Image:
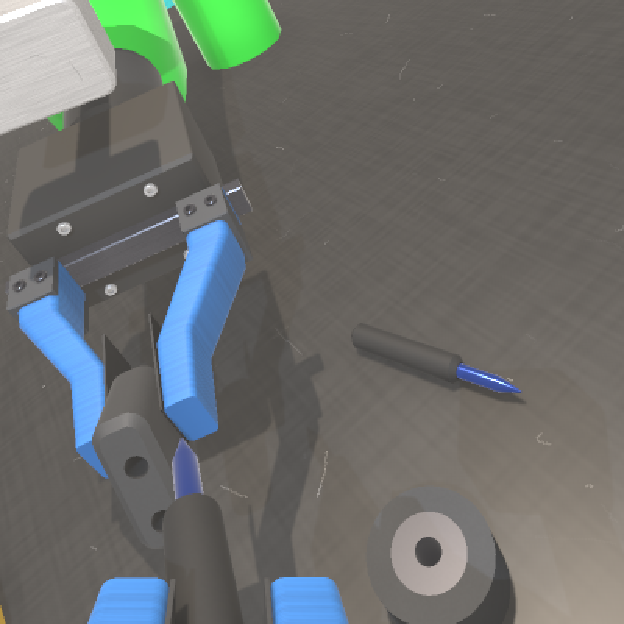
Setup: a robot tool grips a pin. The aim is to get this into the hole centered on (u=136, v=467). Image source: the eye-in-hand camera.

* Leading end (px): (182, 440)
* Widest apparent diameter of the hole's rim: 25 px
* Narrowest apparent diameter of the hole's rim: 23 px
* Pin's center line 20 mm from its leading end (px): (190, 504)
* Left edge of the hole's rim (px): (124, 465)
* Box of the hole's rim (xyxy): [124, 455, 148, 479]
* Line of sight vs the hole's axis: 33.4 degrees
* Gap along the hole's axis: 22.3 mm
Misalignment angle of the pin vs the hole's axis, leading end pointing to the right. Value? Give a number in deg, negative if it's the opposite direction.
-8.6
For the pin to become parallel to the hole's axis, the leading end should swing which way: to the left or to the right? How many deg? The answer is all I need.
8.6 degrees right
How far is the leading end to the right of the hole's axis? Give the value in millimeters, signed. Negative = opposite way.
8.9
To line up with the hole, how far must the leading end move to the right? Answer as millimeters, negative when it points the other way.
-8.9
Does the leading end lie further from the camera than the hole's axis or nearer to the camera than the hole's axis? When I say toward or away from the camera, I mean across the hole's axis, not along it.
Nearer
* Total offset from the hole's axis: 23.8 mm
